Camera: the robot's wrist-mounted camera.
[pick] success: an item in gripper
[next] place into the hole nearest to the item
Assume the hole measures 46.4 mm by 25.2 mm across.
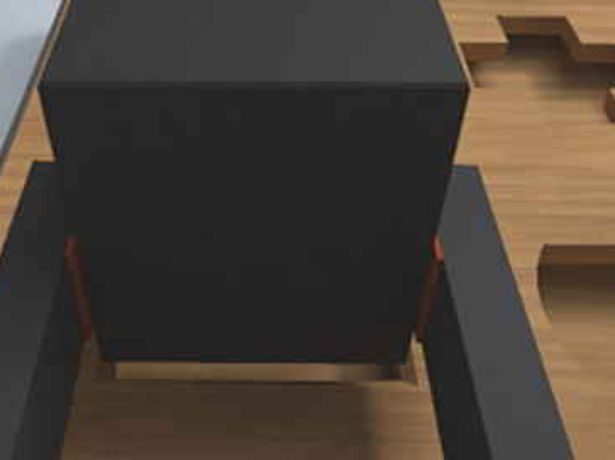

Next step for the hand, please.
Move the item 4 mm farther from the camera. Then slide it straight in.

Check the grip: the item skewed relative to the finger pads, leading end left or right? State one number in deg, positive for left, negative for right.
-0.4

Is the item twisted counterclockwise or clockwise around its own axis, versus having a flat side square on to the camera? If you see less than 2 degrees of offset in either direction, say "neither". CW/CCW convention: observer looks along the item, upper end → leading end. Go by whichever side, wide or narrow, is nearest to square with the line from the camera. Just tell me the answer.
neither
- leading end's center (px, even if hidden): [254, 298]
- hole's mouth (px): [256, 305]
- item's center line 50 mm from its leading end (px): [254, 39]
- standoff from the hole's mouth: 7 mm
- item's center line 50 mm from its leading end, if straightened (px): [257, 39]
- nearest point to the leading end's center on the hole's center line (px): [256, 278]
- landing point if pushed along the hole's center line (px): [254, 325]
